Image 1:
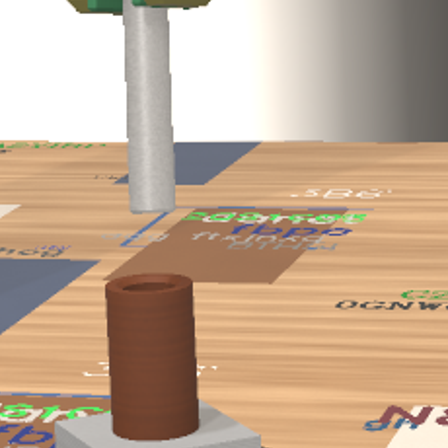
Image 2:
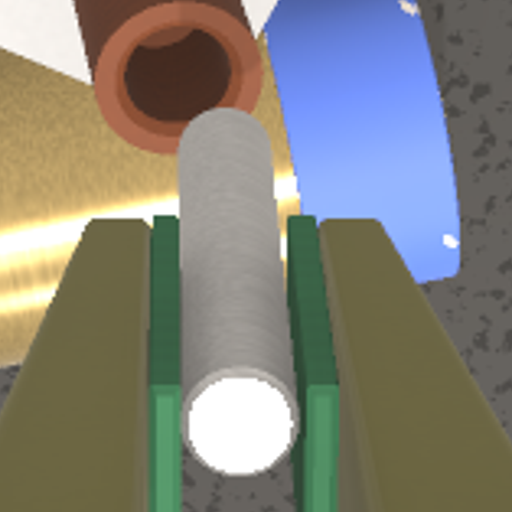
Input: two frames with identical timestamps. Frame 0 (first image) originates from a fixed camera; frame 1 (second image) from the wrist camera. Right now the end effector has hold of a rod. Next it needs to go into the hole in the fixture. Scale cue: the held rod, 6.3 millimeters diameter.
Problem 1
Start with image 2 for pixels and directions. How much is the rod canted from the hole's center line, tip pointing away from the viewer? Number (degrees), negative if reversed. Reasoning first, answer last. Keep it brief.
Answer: If it were straight, the rod would be seen about 29° from end-on
It's seen about 18° from end-on
Its rear end leans 29 - 18 = 11° toward the viewer, so its tip points away from the viewer
Answer: 11

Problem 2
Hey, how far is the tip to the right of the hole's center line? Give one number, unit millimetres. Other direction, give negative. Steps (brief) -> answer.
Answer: Tip at [224, 150], hole at [179, 79]
Gap along the axis ≈ 10.1 mm
Pushed straight in, it lands at [204, 85]
Its miss has a component of 22.7 px to the right
Scale that way ≈ 14.16 px/mm
Offset = 22.7 / 14.16 = 1.6 mm
Answer: 1.6

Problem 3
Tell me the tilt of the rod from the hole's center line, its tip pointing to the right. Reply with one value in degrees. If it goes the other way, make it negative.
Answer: 4

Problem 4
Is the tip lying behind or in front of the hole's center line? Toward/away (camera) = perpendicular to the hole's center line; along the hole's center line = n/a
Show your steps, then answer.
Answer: Image 2: tip at [224, 150], hole at [179, 79]
Image 1: tip at [152, 213], hole at [148, 283]
Let g be the gap along the axis, d the offset away from image 2's camera, and s the offset to the right in image 2
s ≈ 1.6 mm
In image 2 it looks 5.5 mm out along the axis: 0.45 g + 0.89 d - 0.01 s = 5.5
In image 1 it looks 9.4 mm out along the axis: 0.97 g - 0.21 d - 0.1 s = 9.4
Solving: g = 10.1 mm, d = 1.1 mm
Answer: Behind
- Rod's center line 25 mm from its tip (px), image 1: [146, 30]
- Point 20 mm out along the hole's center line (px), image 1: [141, 139]
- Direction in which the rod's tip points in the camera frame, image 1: [0.04, 0.99, -0.12]
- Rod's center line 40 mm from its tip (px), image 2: [237, 372]
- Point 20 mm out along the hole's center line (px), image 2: [218, 214]
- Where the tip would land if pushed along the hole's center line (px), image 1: [156, 285]

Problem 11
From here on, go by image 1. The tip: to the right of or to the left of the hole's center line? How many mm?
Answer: Right, 1.0 mm
